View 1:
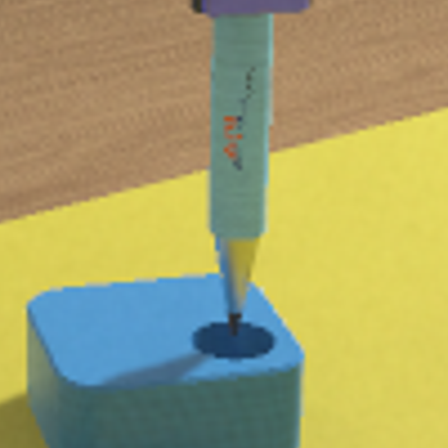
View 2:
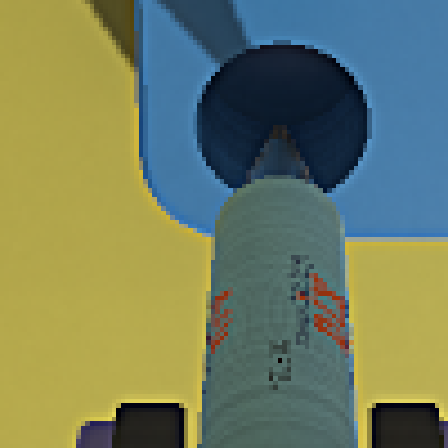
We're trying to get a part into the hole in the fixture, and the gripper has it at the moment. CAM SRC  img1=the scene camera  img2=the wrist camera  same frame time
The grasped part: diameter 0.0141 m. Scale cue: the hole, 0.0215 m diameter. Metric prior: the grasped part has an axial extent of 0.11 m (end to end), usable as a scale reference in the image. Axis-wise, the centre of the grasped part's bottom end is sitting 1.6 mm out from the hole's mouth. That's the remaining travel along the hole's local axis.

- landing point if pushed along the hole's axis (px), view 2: (279, 124)
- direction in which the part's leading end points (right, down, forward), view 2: [0.00, -0.41, 0.91]
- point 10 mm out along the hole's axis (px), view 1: (234, 304)
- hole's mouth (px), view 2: (282, 125)

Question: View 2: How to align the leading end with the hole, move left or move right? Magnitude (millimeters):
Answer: right, 0.4 mm
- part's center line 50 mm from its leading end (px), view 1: (239, 146)
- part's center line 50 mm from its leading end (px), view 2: (278, 332)
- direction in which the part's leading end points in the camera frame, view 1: [-0.05, 0.86, 0.51]
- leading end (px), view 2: (279, 129)
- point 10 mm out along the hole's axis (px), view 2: (282, 158)
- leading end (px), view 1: (234, 335)
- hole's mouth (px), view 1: (233, 340)

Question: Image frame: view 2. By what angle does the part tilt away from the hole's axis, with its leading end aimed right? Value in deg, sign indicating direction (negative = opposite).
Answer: 0.1
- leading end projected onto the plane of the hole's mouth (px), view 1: (233, 340)
